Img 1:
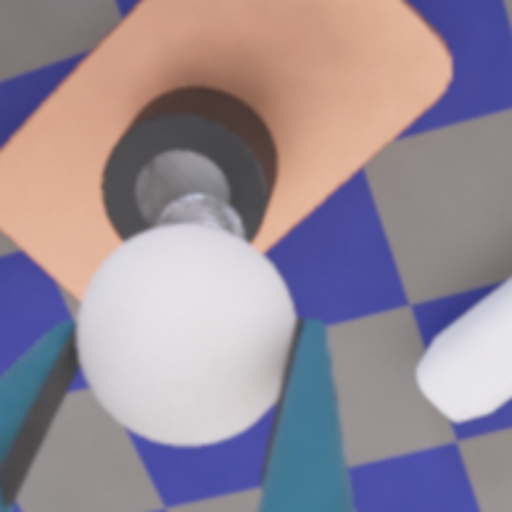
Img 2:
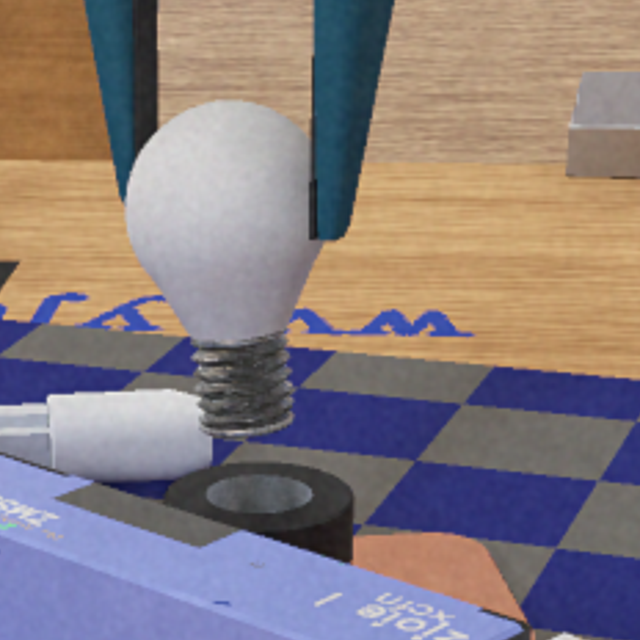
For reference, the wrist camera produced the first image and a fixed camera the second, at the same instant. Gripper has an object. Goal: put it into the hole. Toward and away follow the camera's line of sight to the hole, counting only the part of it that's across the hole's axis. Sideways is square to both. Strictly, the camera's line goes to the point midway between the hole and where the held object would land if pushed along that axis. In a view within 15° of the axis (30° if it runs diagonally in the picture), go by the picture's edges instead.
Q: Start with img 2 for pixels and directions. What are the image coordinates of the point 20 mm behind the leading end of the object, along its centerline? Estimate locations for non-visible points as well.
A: (234, 286)
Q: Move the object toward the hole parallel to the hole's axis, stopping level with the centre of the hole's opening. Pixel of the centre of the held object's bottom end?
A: (246, 482)
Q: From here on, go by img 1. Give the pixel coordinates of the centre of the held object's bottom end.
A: (200, 234)
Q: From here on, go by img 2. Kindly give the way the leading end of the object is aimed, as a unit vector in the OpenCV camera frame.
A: [0.13, 0.91, 0.39]
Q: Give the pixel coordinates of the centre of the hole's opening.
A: (258, 493)
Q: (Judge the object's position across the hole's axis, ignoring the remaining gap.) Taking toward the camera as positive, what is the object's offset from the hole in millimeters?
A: -5 mm
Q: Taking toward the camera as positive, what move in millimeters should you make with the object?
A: 5 mm
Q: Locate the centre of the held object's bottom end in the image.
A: (247, 425)
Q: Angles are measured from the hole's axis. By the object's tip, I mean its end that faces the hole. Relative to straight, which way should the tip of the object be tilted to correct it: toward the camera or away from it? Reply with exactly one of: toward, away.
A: away
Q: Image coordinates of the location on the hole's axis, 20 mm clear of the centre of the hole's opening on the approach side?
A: (260, 358)
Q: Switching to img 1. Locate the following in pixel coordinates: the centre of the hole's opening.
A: (182, 196)
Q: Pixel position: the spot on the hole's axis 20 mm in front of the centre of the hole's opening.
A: (155, 249)
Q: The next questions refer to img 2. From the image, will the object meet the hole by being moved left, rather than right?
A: No
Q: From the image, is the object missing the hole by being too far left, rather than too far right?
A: Yes
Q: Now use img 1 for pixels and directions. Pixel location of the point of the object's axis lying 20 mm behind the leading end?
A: (191, 295)
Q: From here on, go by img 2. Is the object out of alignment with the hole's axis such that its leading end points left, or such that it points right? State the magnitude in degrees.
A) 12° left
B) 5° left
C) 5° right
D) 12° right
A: C
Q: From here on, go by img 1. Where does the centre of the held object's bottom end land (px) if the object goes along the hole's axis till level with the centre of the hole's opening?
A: (209, 212)
